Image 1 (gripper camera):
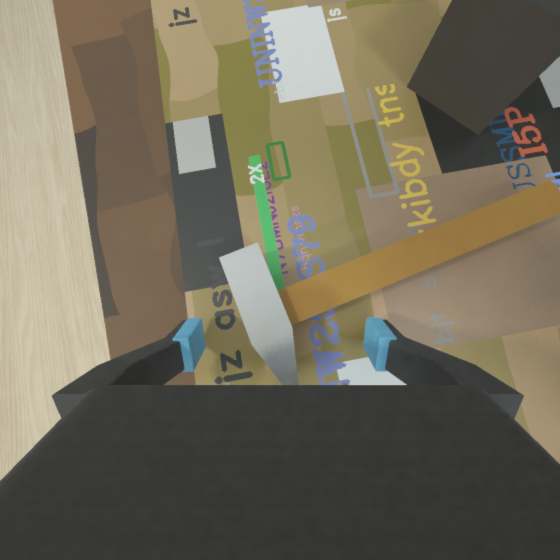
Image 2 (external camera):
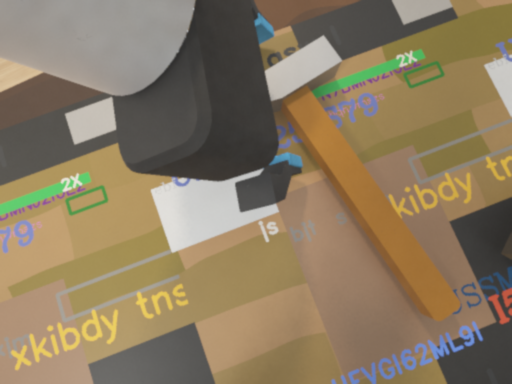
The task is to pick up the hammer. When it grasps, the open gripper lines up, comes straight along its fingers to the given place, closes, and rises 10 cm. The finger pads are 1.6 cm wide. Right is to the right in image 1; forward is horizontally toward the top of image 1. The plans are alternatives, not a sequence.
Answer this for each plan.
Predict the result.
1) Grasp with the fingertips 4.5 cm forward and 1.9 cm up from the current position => The fingers miss it, and close on air.
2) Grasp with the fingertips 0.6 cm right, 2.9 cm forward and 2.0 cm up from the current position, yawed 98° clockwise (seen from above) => The fingers miss it, and close on air.
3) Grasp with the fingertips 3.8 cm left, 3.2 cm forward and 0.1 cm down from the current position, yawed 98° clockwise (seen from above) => A finger catches its edge, and pushes it aside.
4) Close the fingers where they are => It's held firmly, and lifts cleanly.
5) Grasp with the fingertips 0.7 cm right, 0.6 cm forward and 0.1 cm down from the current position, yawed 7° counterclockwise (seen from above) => It's held firmly, and lifts cleanly.
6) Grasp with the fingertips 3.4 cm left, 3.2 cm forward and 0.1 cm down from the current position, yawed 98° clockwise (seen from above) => It slips out as the fingers close.
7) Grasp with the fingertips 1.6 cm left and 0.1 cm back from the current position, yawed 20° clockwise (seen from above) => It's held firmly, and lifts cleanly.
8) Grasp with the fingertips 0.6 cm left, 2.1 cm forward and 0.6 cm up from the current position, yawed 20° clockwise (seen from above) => It slips out of the fingers as they lift.
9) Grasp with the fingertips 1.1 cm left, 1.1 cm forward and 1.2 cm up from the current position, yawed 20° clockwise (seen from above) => It slips out of the fingers as they lift.
